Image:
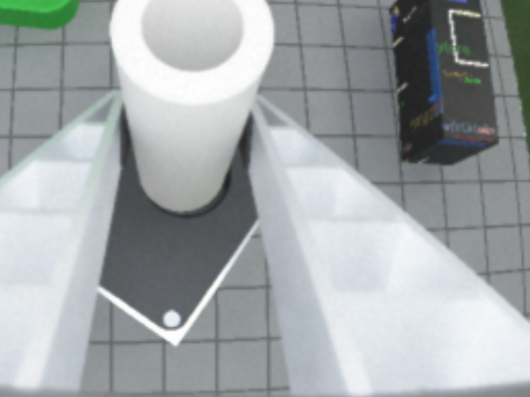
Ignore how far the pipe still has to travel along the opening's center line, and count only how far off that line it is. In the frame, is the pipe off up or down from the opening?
down

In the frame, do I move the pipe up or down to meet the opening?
up

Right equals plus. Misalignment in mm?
-2 mm
